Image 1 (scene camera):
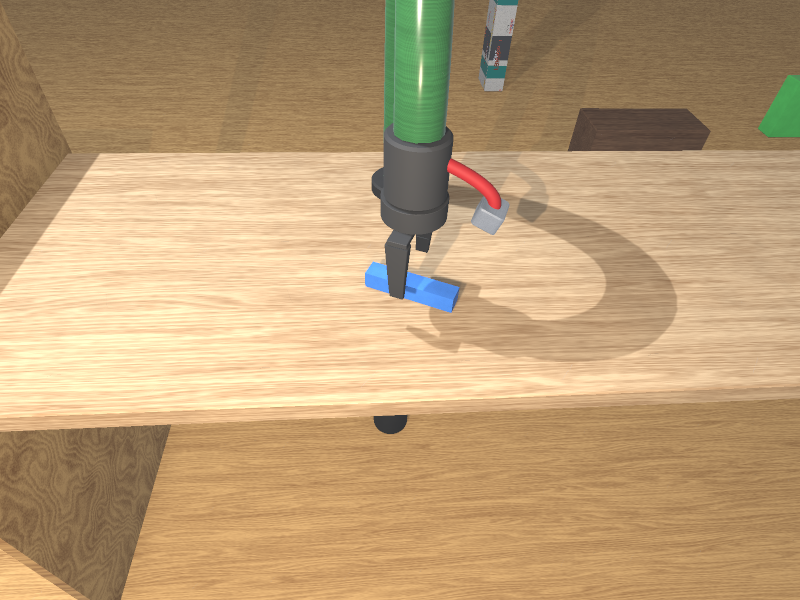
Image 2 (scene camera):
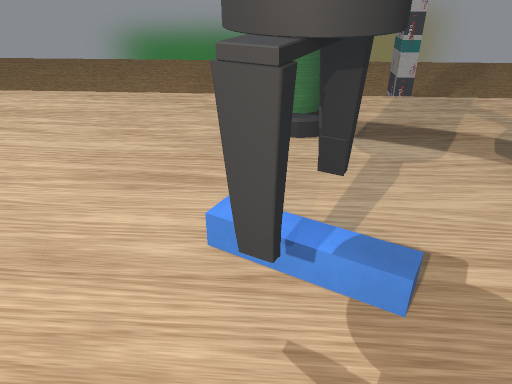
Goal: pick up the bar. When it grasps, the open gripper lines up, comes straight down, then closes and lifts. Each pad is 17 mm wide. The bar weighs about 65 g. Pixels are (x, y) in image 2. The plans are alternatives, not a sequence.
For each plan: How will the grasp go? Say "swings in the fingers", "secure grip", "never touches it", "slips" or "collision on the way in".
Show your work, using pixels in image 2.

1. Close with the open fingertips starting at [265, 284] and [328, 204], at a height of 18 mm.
Way in: clear.
The fingers overlap it by 5 mm from their tips.
Width at the pads: 25 mm
Once gripped, the pads press on it head-on.
Weight: about 65 g
Center of mass: [305, 248], 2 mm horizontally from the middle of where it's gripped
The pads can hold that.
Answer: secure grip

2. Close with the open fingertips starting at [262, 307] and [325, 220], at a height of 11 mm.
Way in: clear.
The fingers overlap it by 12 mm from their tips.
Width at the pads: 25 mm
Once gripped, the pads press on it head-on.
Weight: about 65 g
Center of mass: [305, 248], 0 mm horizontally from the middle of where it's gripped
The pads can hold that.
Answer: secure grip
